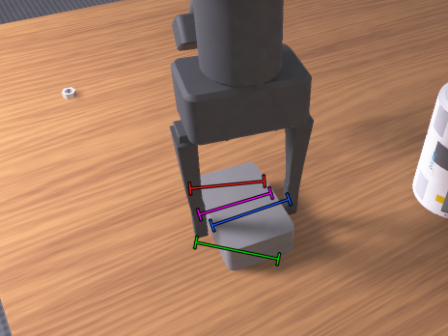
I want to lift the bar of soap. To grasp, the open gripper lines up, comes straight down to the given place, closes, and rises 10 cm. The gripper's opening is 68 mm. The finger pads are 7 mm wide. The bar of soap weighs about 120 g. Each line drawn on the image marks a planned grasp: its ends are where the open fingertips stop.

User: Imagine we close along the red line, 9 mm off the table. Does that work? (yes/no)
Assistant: no
